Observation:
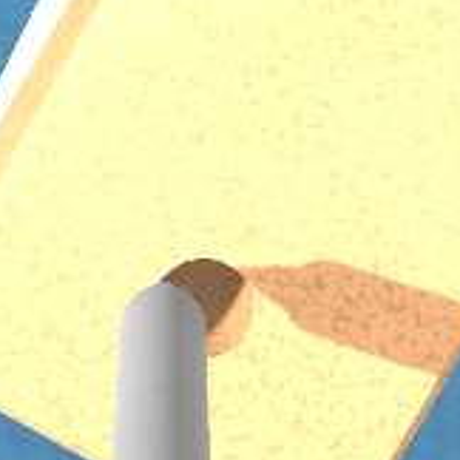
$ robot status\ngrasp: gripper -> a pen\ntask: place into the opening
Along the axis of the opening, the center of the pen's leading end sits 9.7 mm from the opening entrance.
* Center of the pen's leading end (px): (163, 281)
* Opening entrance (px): (203, 308)
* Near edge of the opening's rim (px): (202, 258)
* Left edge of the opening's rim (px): (152, 309)
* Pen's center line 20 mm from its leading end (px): (162, 367)
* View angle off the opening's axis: 23°
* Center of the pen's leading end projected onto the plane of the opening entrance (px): (163, 246)
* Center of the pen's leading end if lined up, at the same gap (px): (205, 346)
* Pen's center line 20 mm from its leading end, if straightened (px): (162, 367)

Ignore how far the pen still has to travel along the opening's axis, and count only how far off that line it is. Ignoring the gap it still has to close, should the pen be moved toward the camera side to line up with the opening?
No

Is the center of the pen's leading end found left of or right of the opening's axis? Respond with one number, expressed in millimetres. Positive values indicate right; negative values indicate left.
-4.3

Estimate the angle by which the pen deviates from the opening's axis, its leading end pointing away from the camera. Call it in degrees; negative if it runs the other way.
0
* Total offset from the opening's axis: 8.2 mm
